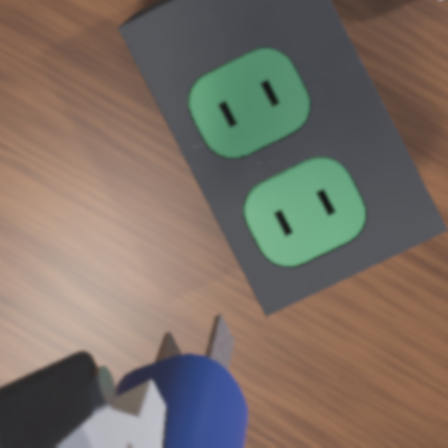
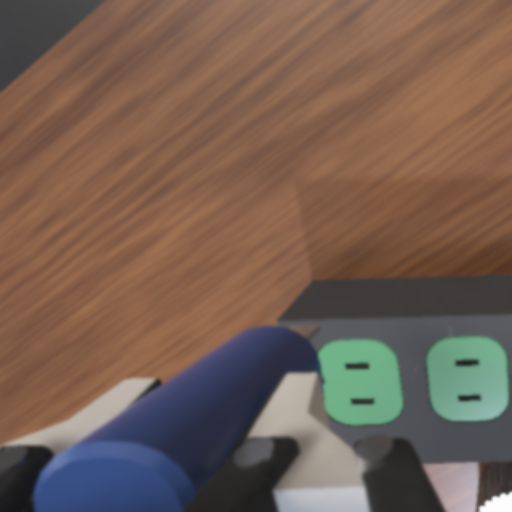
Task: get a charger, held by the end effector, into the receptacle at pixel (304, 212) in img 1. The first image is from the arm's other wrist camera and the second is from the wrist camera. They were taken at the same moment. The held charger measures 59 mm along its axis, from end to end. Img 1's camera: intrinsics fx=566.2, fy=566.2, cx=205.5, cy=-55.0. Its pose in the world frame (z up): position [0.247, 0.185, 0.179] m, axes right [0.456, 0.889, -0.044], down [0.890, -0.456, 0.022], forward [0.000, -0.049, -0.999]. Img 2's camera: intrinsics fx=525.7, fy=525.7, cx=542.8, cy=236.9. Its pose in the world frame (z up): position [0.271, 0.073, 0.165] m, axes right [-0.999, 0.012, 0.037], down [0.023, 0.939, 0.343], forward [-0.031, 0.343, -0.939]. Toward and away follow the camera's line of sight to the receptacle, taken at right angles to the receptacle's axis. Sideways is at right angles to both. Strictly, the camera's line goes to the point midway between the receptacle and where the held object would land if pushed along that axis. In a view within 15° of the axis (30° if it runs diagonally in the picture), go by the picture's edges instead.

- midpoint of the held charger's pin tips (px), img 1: (199, 335)
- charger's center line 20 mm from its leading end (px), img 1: (176, 418)
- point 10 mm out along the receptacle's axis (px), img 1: (309, 232)
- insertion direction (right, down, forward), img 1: [0.04, -0.02, 1.00]
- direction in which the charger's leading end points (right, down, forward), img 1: [0.20, -0.09, 0.97]
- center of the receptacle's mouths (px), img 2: (360, 384)
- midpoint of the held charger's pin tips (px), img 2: (309, 353)
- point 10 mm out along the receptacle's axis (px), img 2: (349, 405)
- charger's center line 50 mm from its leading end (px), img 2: (167, 496)
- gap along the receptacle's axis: 29.6 mm
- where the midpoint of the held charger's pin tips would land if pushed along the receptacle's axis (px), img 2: (349, 296)
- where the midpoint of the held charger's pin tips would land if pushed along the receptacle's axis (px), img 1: (205, 257)
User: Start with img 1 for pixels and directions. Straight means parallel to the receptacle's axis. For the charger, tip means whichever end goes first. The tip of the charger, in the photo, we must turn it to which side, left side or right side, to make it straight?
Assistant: left
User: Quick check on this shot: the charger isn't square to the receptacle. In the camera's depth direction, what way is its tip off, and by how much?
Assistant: Toward the camera, 3.2°
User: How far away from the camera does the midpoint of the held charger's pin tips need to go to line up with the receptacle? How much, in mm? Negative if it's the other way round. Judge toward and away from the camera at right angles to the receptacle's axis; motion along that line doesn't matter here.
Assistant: -10.6
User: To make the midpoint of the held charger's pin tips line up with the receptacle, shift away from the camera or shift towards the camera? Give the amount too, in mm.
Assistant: towards, 10.6 mm
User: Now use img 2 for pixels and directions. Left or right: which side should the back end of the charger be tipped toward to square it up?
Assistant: Right
